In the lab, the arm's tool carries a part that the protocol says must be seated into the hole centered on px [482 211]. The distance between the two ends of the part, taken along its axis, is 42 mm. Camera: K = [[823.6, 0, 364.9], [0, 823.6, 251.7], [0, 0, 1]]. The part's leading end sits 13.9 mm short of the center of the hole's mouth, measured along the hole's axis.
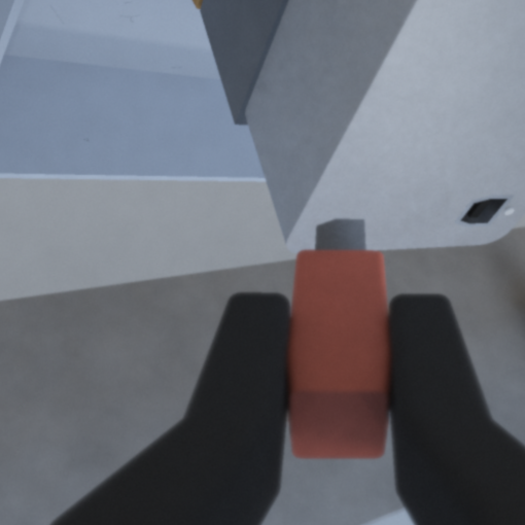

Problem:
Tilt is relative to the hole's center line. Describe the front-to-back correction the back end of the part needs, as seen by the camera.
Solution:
Leaning away from the camera

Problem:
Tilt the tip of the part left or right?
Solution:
Left

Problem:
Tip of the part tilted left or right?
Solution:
Right

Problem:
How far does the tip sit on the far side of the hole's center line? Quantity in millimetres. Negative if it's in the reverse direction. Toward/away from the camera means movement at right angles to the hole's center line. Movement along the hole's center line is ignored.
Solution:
-35

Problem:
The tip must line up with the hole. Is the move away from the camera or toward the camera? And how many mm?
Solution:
Away, 35 mm

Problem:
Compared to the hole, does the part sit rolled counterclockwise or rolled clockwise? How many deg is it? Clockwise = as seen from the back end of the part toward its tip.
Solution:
Counterclockwise, 17°

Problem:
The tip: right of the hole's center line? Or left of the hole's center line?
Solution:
Left

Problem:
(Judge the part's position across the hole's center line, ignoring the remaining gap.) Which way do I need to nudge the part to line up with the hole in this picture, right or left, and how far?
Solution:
Right, 25 mm
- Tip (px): [340, 241]
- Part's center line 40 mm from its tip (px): [338, 415]
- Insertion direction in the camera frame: [-0.31, -0.83, 0.47]
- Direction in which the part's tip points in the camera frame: [-0.02, -0.50, 0.86]
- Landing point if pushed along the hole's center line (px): [315, 170]
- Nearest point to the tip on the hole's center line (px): [509, 270]
